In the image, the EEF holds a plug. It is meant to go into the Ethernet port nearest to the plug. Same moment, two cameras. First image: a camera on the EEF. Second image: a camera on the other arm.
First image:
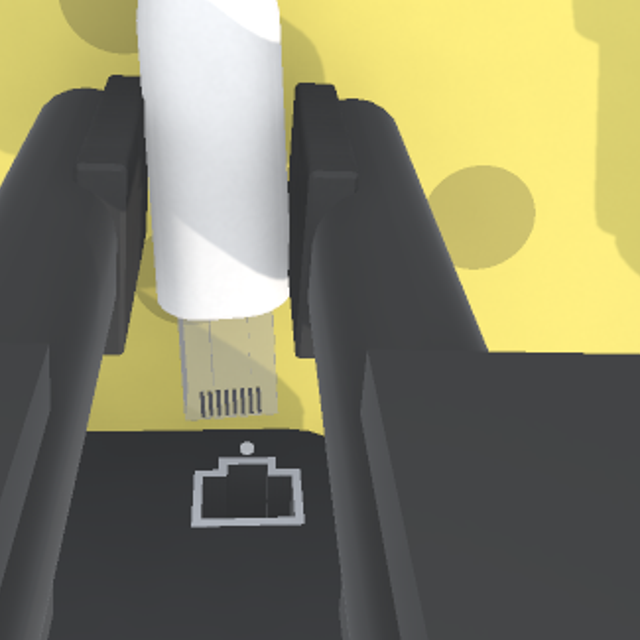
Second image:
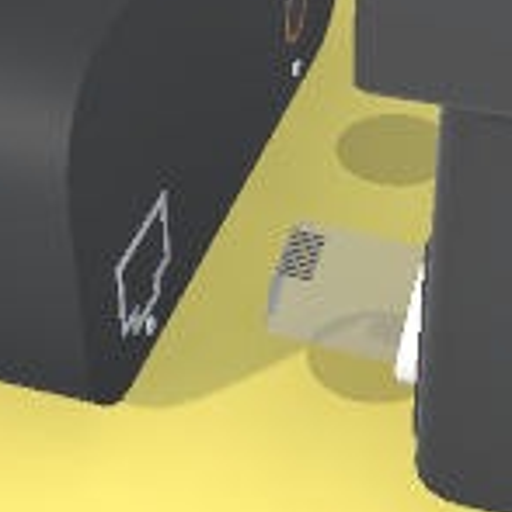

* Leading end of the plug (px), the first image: [232, 402]
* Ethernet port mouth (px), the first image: [247, 496]
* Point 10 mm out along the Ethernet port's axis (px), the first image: [249, 433]
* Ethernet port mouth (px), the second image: [143, 264]
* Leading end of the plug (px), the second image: [279, 275]
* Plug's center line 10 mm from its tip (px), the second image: [368, 295]
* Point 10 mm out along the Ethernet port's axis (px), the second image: [228, 282]
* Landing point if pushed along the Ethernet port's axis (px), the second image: [151, 248]
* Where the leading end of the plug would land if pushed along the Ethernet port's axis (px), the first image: [230, 499]

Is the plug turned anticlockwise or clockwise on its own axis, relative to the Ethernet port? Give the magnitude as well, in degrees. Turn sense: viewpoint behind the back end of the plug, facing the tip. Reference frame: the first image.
0.0 degrees

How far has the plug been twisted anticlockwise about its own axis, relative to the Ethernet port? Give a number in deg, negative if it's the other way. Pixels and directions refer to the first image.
0.0

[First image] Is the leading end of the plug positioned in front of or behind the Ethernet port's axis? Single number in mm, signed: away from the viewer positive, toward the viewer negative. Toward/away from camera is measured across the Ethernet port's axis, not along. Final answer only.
-0.5

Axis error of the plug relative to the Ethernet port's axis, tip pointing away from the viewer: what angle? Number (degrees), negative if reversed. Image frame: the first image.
-5.0

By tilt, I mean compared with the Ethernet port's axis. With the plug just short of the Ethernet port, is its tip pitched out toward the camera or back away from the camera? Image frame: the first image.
Out toward the camera

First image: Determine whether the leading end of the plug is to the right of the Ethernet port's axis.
No

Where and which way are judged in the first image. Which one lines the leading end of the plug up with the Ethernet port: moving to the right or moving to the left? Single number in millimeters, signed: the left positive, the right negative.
-2.3
